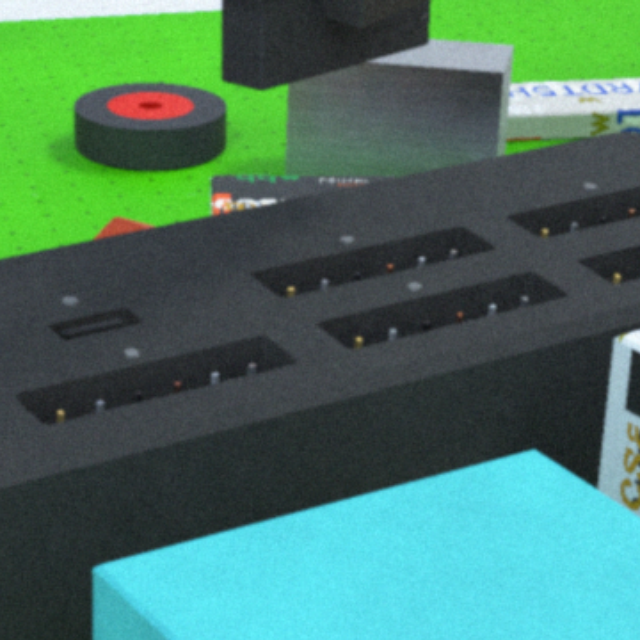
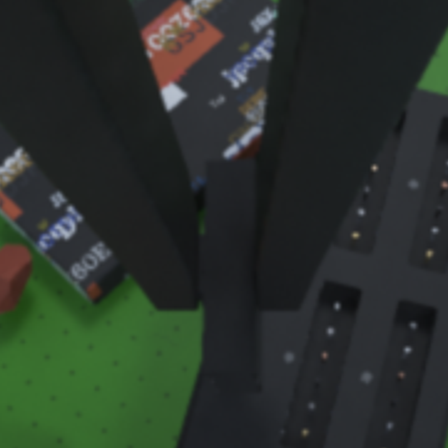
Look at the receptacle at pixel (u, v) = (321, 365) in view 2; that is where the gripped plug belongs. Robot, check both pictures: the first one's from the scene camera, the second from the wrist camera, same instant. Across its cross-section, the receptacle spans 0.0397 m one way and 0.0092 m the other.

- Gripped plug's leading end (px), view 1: (328, 62)
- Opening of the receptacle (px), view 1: (375, 260)
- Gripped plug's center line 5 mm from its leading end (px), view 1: (328, 29)
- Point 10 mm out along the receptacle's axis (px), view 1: (381, 199)
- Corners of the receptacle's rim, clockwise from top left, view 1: (247, 273), (462, 225), (498, 248), (281, 298)
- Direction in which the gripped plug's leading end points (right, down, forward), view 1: [0.00, 0.90, 0.44]
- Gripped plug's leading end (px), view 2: (240, 296)
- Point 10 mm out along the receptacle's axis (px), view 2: (325, 351)
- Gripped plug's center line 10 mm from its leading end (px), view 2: (233, 273)
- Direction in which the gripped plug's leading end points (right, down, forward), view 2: [0.10, 0.28, 0.96]
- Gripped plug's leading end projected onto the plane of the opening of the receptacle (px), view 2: (242, 339)
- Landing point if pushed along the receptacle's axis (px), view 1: (314, 212)
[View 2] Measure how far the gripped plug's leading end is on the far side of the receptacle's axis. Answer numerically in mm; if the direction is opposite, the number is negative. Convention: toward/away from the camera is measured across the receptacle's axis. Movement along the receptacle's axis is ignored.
4.1
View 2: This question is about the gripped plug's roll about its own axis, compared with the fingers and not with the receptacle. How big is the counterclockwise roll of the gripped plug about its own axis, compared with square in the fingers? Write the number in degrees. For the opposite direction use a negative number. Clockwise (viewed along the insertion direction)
0
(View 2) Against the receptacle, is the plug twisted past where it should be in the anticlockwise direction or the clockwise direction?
anticlockwise
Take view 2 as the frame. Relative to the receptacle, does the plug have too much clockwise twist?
No.
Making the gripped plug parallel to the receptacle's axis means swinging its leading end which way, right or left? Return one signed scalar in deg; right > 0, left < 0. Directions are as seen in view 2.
-7
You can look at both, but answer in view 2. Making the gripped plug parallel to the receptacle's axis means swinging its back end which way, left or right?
Right
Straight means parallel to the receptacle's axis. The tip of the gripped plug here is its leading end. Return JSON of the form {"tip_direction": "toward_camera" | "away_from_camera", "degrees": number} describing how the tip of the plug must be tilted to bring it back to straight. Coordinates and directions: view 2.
{"tip_direction": "away_from_camera", "degrees": 2}
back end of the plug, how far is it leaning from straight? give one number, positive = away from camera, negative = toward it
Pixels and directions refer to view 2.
+2°
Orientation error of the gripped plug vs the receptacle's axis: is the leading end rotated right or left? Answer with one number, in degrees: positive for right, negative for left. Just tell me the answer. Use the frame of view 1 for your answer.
4
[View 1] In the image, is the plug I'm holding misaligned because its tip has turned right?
Yes
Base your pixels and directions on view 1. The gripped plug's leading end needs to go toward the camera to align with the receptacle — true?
Yes
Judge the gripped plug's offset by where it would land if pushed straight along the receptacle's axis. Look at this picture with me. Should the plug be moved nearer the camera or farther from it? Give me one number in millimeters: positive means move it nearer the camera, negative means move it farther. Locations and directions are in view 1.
+15.5 mm
